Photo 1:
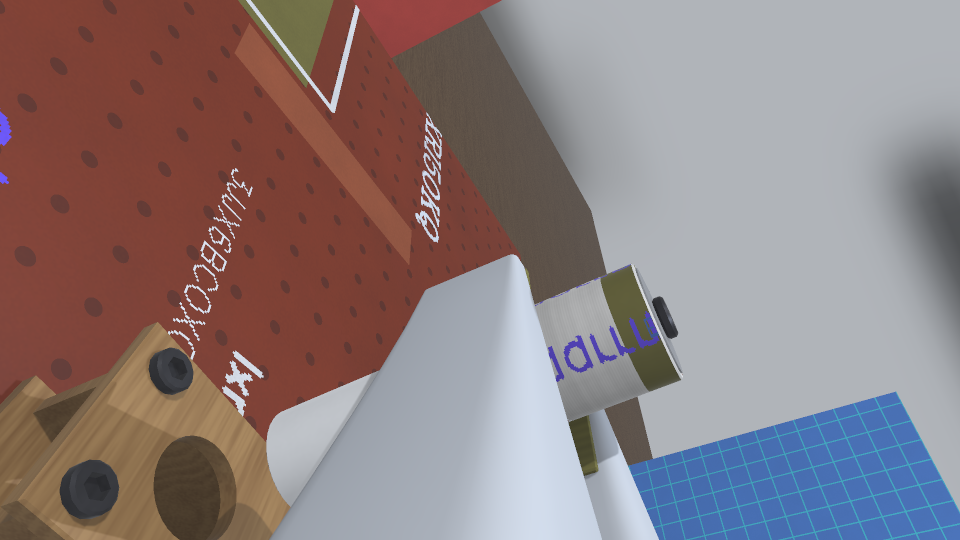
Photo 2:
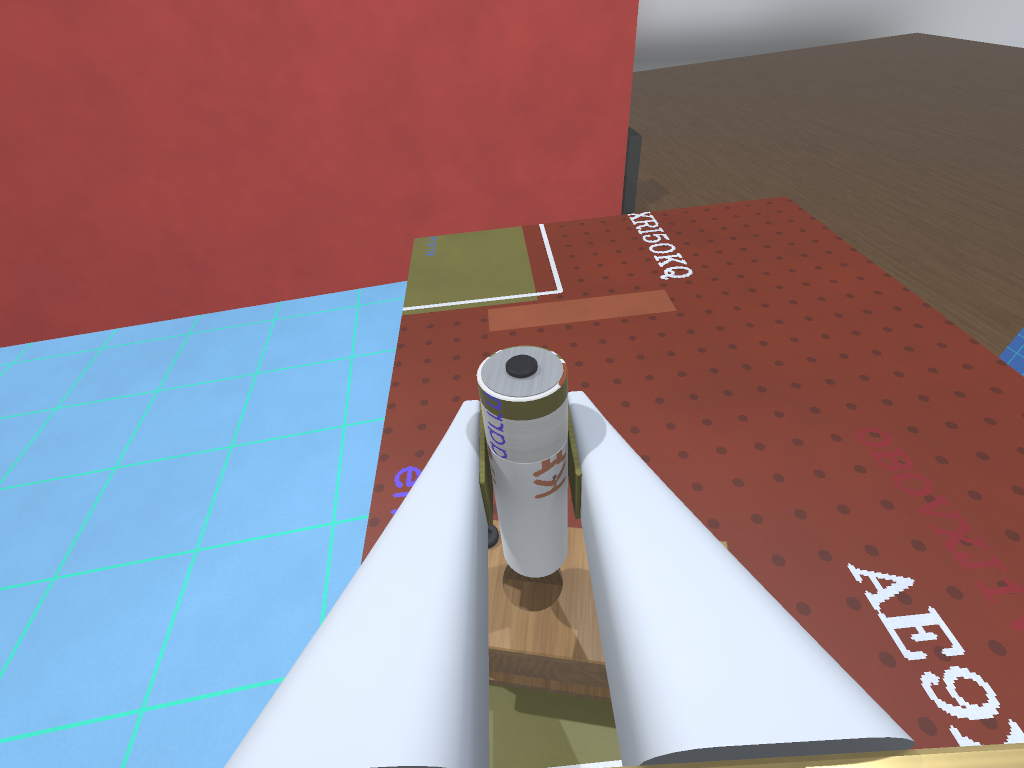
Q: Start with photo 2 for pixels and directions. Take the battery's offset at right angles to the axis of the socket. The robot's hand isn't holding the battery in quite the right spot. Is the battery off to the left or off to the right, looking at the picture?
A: It's off to the right.
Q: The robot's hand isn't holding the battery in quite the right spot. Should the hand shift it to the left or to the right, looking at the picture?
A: It should shift it to the left.
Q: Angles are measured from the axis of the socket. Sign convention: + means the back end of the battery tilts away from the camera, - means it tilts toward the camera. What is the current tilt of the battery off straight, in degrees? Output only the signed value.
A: +4
